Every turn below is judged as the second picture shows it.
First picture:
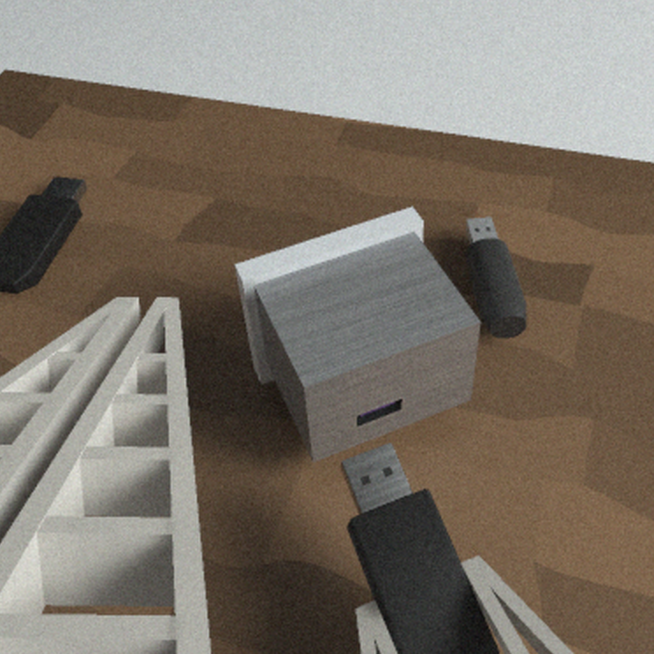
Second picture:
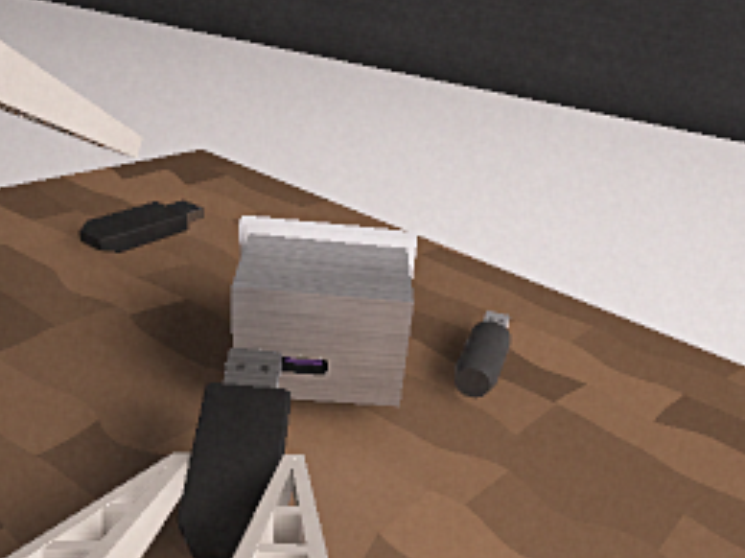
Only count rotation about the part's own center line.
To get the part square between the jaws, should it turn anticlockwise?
yes
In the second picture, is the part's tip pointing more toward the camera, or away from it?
away
